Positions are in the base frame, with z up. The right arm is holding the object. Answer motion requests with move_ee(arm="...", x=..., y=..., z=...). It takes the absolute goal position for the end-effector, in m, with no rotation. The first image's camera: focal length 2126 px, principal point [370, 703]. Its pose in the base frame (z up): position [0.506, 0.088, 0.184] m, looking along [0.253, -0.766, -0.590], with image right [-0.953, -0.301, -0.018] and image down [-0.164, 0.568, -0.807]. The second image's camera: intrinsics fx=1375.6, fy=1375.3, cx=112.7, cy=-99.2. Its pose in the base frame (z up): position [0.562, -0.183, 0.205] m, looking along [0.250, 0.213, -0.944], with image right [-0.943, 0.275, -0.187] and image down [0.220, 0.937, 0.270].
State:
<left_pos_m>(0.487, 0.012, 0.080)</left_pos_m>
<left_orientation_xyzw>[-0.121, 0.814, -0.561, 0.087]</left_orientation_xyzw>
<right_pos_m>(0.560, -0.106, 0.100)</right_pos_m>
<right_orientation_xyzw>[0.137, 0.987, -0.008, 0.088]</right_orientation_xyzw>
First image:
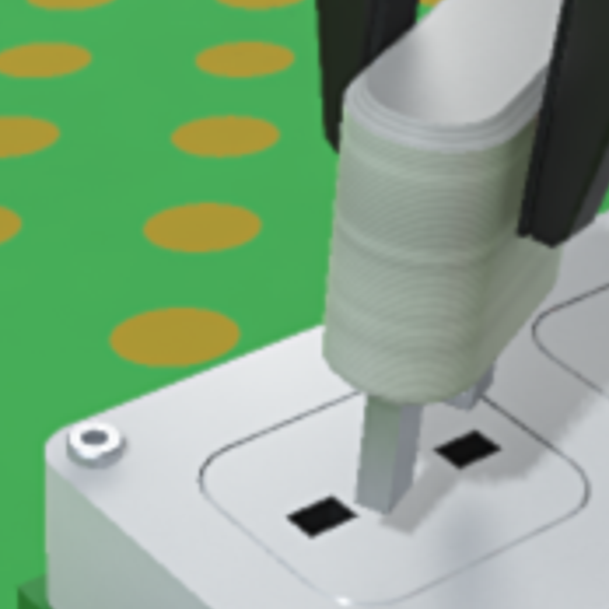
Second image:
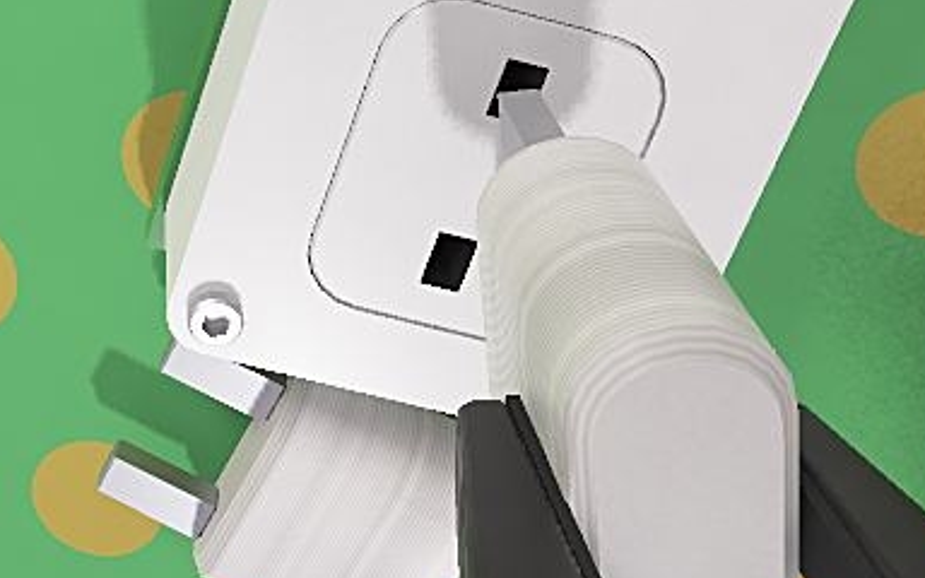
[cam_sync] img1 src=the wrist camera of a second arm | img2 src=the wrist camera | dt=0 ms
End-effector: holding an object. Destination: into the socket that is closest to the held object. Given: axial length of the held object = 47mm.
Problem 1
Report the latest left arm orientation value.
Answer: [-0.121, 0.814, -0.561, 0.087]
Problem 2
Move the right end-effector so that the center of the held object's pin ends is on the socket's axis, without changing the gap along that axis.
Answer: move_ee(arm="right", x=0.563, y=-0.107, z=0.100)
